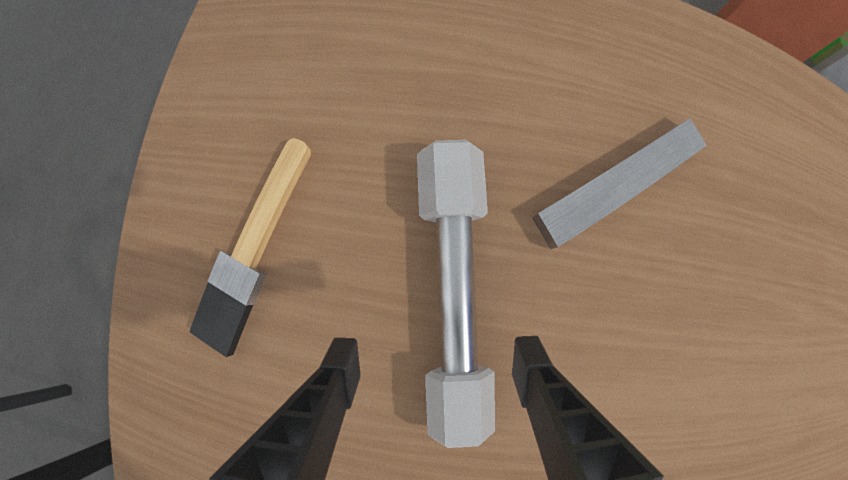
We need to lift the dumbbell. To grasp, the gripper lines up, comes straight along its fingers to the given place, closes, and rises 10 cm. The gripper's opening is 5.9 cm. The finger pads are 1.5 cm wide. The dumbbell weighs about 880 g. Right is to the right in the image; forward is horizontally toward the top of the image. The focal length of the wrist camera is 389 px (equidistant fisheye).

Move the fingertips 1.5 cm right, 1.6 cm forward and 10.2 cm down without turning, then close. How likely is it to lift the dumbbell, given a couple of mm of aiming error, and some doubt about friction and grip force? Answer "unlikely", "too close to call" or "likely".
too close to call

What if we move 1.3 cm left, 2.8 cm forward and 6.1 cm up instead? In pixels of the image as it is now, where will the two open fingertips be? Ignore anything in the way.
(257, 285) and (511, 286)

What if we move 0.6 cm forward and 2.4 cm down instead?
(369, 336) and (502, 334)
